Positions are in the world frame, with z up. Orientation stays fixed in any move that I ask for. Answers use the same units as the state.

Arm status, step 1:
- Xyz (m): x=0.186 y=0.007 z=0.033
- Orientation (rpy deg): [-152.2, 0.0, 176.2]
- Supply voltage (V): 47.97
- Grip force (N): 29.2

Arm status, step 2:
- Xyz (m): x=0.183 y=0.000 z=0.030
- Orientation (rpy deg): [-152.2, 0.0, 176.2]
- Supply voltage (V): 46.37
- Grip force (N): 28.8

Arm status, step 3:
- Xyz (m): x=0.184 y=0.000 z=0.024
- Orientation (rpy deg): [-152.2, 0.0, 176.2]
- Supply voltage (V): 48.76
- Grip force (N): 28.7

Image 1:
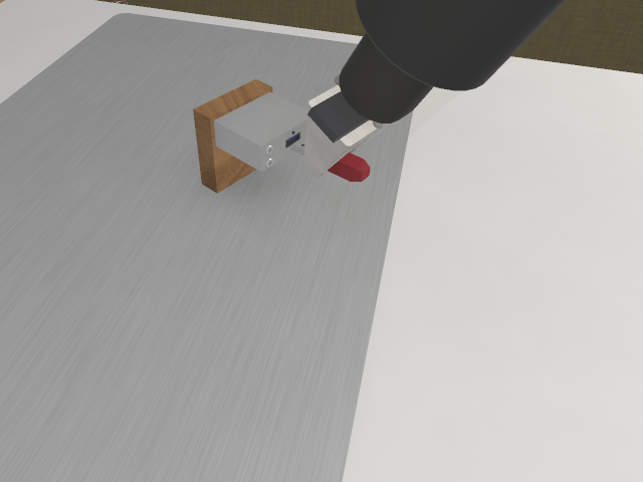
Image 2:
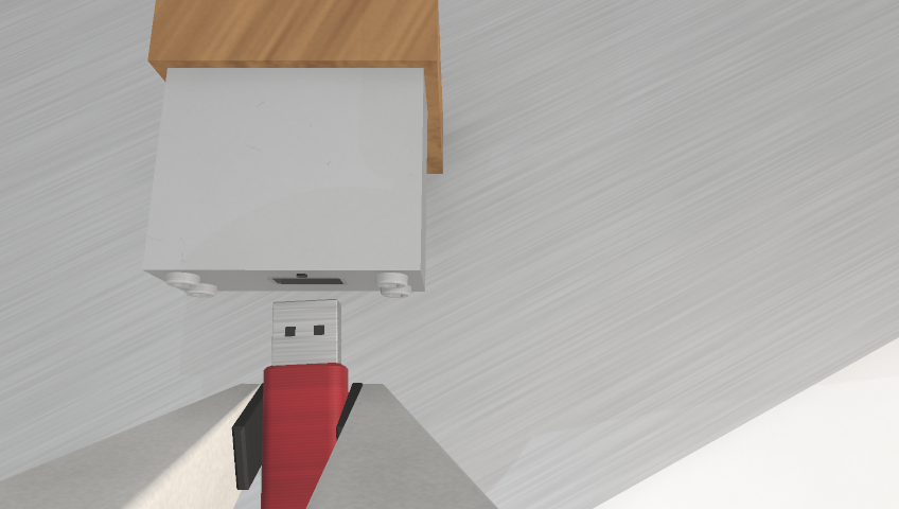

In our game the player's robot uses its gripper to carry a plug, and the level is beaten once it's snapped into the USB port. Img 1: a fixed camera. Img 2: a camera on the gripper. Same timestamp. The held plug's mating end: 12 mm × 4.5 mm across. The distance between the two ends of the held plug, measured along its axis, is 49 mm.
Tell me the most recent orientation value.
[-152.2, 0.0, 176.2]

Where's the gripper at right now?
x=0.184 y=0.000 z=0.024
